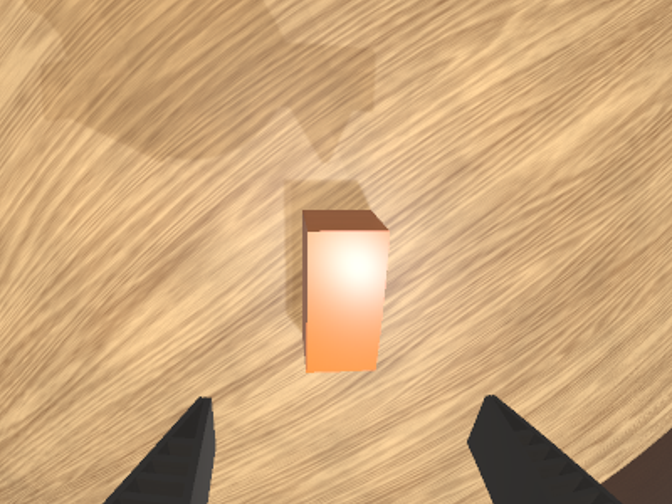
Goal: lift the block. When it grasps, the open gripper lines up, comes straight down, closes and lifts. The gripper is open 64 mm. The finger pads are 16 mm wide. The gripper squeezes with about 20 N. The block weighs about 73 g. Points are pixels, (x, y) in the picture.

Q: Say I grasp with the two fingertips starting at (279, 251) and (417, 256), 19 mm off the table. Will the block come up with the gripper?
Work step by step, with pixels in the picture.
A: Way in: clear.
The fingers overlap it by 17 mm from their tips.
Width at the pads: 32 mm
Once gripped, the pads press on it head-on.
Weight: about 73 g
Center of mass: (340, 290), 19 mm horizontally from the middle of where it's gripped
The pads can hold that.
Answer: Yes
